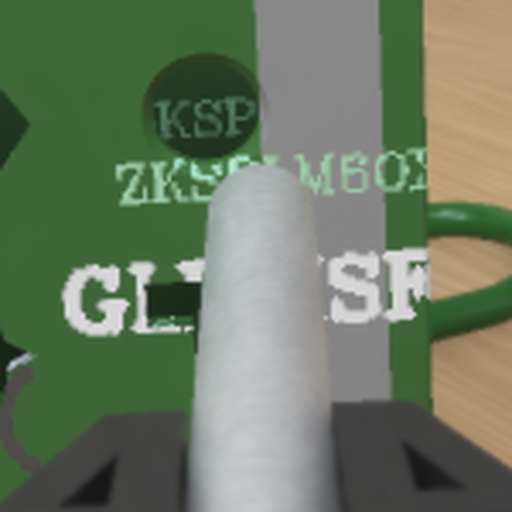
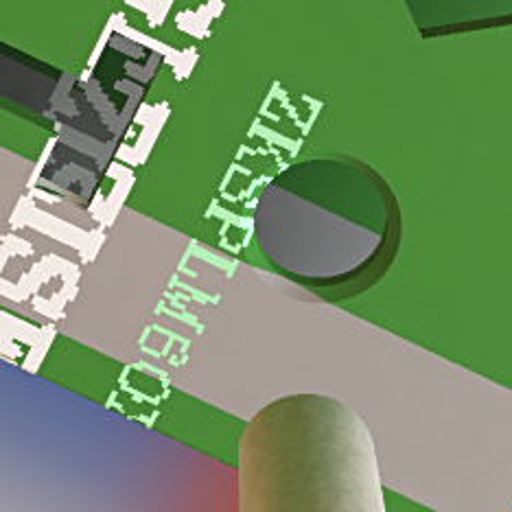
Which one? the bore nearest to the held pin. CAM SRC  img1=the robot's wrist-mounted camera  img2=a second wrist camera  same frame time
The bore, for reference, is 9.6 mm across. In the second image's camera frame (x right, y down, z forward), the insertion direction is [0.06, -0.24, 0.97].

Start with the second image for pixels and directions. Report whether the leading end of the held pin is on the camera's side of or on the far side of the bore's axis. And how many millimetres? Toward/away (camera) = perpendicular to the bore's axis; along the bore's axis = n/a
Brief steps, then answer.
The second image: tip at (306, 457), bore at (320, 227)
The first image: tip at (261, 215), bore at (205, 116)
Let g be the gap along the axis, d the offset away from the second image's camera, and s the offset to the right in the second image
s ≈ -2.3 mm
In the second image it looks 13.4 mm out along the axis: 0.33 g + 0.94 d + 0.02 s = 13.4
In the first image it looks 7.4 mm out along the axis: 0.26 g - 0.56 d - 0.78 s = 7.4
Solving: g = 29.8 mm, d = 3.8 mm
Answer: 3.8 mm to the far side

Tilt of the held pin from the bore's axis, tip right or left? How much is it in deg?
1° left
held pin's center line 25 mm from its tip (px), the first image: (261, 331)
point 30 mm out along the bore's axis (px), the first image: (204, 219)
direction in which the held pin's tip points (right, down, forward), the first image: [0.03, -0.28, 0.96]
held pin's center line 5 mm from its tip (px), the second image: (310, 493)
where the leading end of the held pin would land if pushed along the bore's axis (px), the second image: (293, 278)
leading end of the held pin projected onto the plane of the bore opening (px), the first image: (254, 113)

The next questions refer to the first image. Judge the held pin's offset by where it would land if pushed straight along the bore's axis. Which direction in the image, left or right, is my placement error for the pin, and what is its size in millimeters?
Right, 4.3 mm

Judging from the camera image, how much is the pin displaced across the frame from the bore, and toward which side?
4.3 mm toward the right
